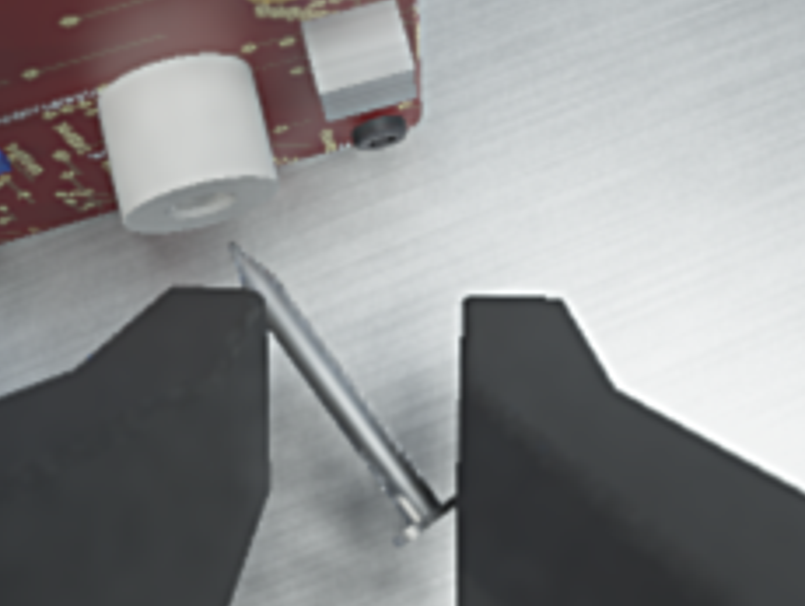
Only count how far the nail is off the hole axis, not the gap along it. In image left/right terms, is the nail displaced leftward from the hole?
No
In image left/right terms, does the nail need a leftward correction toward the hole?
Yes
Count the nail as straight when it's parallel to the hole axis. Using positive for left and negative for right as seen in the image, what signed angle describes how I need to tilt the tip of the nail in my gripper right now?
-21°
